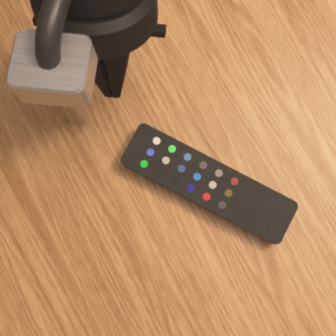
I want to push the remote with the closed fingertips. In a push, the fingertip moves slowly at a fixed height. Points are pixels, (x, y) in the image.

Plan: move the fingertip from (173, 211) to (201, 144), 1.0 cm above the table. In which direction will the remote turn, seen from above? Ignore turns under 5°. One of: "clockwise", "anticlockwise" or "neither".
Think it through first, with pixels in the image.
In the image, it goes mostly up.
The center of mass is at (208, 183).
The push's line passes left of the center of mass.
Pushing up, left of the center of mass, turns it clockwise.
Answer: clockwise
